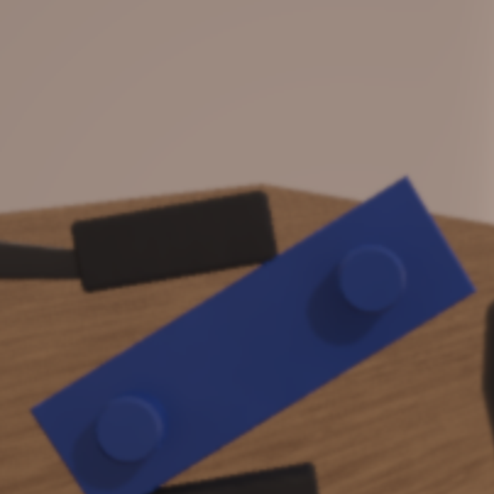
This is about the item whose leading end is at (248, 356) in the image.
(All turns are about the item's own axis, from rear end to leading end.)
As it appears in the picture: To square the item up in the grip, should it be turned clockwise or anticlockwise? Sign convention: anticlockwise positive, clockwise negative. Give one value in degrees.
-22
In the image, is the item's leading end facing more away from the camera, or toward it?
toward
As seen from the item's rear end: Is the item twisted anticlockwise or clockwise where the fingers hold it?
clockwise
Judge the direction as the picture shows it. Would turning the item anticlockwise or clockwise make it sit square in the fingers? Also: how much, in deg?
clockwise, 22 degrees
